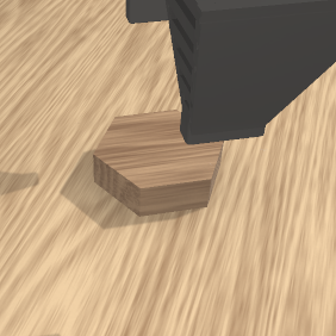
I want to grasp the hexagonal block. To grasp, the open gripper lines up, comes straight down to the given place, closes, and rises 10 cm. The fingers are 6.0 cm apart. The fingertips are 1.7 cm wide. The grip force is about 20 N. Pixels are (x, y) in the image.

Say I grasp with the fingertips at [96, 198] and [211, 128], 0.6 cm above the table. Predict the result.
It's held firmly, and lifts cleanly.
